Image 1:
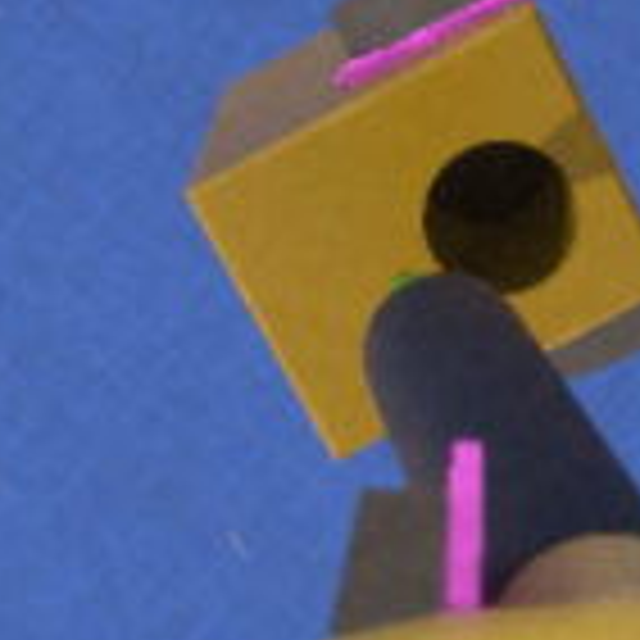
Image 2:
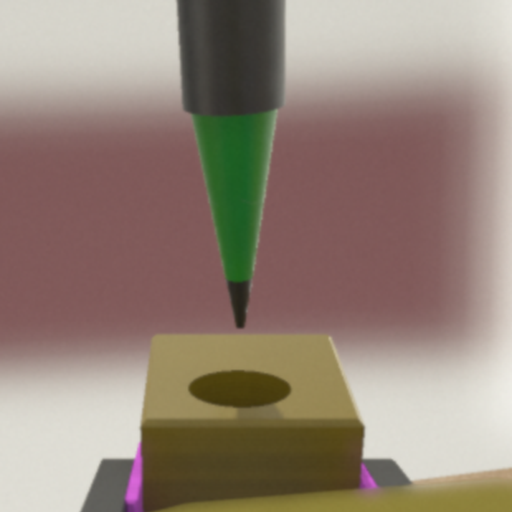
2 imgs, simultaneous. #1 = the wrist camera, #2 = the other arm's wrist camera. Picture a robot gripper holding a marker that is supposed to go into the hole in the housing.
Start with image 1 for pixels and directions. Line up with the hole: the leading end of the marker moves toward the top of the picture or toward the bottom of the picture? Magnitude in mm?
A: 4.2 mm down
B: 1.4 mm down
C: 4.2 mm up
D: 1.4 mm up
C
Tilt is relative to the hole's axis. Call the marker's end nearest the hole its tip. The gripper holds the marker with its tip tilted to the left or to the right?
The tip is tilted to the left.
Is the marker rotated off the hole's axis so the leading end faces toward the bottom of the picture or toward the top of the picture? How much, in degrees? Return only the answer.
0.5° up
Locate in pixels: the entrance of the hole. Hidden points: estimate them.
[500, 218]
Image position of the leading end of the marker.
[404, 278]
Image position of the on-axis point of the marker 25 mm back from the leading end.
[438, 342]
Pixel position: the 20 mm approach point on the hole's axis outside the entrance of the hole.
[512, 261]
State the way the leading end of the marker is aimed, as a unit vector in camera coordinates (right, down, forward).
[-0.12, -0.33, 0.94]
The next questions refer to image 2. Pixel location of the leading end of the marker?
[240, 326]
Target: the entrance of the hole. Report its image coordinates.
[239, 388]
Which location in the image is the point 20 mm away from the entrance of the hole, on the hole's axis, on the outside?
[243, 236]
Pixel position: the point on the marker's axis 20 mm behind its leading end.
[236, 180]
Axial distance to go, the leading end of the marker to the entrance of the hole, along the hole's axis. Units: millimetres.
5.4 mm
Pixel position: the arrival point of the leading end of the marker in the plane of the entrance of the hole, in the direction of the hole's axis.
[239, 363]
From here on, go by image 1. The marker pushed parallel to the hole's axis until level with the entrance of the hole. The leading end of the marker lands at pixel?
[403, 266]
